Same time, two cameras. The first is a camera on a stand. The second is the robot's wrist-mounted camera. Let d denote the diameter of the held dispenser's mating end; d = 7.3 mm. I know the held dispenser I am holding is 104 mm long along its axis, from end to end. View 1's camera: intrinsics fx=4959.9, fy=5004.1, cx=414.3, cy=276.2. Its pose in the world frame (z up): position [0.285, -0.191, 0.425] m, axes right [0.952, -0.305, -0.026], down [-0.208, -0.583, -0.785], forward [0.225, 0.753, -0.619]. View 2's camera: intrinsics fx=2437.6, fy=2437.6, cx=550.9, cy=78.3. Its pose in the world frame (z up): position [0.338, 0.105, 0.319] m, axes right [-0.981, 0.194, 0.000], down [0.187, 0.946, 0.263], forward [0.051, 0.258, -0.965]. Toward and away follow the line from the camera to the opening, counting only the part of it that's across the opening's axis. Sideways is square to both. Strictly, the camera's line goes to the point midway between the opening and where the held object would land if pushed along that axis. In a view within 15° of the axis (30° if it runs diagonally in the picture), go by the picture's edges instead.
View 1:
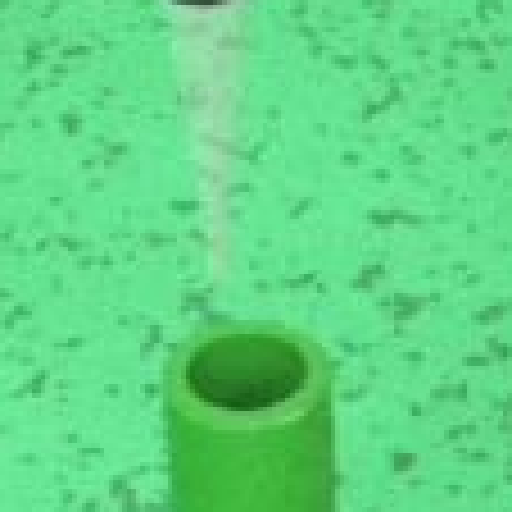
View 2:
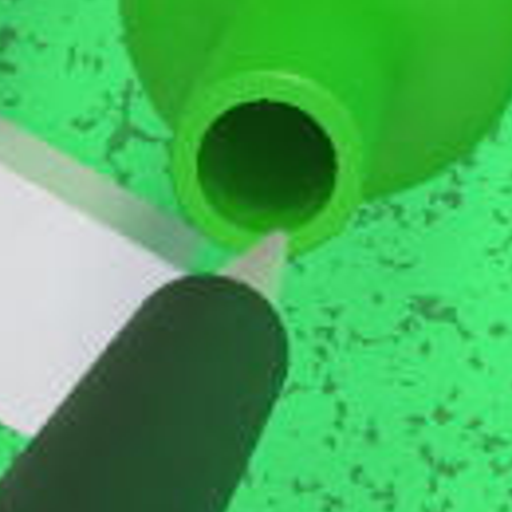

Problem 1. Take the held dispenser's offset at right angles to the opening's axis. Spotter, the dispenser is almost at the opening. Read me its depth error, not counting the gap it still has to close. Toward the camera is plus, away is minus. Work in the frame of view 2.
-2 mm

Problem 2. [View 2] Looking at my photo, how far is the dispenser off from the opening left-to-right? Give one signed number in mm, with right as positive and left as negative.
+3 mm

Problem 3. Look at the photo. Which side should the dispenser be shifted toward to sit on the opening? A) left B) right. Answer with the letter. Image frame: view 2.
A

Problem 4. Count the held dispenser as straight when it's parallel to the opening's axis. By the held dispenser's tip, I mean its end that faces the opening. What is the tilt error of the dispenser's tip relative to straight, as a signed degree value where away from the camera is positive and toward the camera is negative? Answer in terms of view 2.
+8°

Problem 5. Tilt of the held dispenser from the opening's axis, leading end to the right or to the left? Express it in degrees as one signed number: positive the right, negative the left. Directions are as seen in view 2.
3

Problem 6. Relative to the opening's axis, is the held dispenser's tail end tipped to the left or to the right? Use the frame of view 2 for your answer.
left
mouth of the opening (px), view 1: [246, 371]
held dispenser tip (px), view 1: [218, 274]
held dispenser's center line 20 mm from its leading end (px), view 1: [210, 120]
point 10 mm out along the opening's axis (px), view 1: [241, 287]
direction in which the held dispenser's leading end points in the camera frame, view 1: [0.01, 0.69, 0.73]
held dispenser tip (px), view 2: [279, 239]
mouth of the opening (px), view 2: [266, 167]
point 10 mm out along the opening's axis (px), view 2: [252, 206]
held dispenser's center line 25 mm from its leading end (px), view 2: [236, 307]
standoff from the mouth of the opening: 9 mm
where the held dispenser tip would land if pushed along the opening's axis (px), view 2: [291, 201]
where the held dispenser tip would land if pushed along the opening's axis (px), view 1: [223, 354]
